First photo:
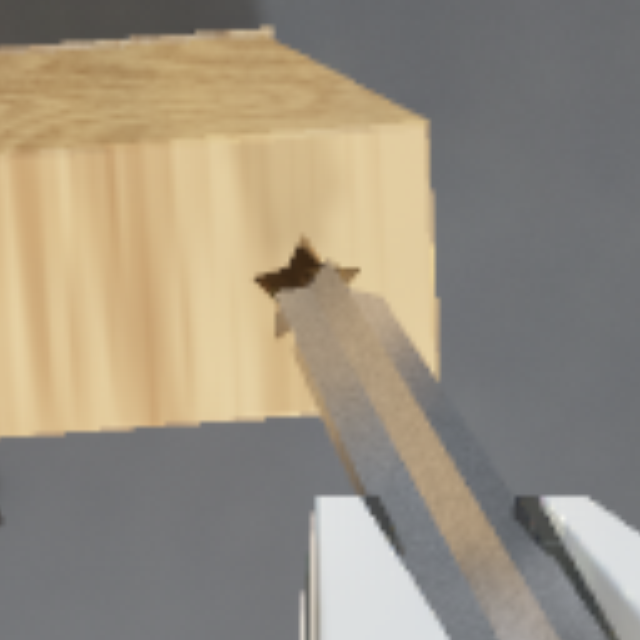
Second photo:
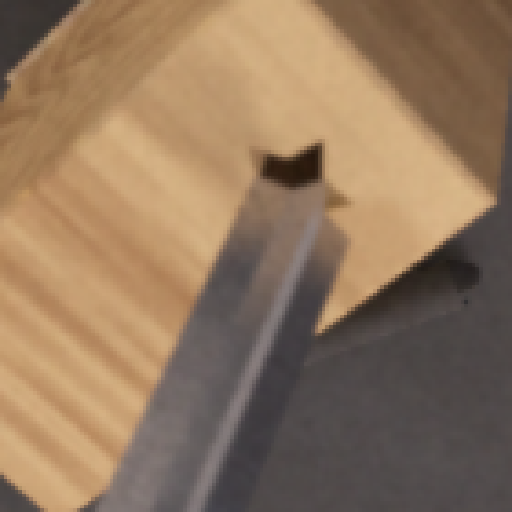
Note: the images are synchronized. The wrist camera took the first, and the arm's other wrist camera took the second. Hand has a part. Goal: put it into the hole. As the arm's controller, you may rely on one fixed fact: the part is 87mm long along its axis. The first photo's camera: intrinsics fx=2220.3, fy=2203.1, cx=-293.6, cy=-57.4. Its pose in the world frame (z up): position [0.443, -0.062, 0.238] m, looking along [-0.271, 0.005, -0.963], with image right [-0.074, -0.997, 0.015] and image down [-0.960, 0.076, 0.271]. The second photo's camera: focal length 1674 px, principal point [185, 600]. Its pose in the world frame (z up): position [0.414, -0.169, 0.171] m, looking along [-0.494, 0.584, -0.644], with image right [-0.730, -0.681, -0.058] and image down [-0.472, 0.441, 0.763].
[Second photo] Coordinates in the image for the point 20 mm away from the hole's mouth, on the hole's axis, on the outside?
[251, 326]

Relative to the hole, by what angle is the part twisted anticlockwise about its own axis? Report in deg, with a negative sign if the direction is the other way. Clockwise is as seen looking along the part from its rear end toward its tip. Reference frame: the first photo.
-4.4

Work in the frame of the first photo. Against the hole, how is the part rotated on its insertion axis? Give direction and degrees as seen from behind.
Clockwise 4.4°

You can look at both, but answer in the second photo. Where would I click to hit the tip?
[295, 217]

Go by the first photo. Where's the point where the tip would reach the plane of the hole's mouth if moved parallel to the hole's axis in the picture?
[313, 298]

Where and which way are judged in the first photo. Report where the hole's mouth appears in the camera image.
[306, 291]

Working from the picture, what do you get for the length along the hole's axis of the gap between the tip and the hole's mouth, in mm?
4.1 mm

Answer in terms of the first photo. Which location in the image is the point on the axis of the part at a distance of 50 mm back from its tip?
[434, 508]

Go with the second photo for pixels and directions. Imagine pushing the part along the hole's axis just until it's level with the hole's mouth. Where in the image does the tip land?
[302, 191]

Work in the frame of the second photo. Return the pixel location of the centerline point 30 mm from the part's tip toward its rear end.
[184, 472]

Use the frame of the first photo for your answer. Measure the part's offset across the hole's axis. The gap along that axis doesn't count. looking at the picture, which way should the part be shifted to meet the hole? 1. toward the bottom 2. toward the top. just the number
2

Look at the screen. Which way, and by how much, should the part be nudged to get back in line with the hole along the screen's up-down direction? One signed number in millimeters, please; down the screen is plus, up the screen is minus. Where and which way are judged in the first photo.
-0.6 mm

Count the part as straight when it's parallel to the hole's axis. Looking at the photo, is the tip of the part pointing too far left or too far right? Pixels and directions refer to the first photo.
It's pointing too far right.

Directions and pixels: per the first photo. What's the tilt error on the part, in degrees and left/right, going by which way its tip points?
8.0° right

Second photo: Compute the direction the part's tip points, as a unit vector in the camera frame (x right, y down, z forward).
[0.29, -0.71, 0.64]

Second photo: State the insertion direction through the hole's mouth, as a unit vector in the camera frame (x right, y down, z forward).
[0.19, -0.67, 0.72]

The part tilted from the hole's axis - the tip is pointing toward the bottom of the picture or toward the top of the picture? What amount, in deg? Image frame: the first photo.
0.0 deg

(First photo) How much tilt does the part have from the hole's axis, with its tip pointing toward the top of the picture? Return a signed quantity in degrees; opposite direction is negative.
0.0

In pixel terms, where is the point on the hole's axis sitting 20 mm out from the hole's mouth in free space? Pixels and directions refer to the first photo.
[375, 353]

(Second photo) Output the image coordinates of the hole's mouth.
[291, 190]

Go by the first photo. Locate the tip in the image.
[326, 310]

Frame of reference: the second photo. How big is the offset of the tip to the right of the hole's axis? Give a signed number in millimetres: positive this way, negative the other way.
0.9
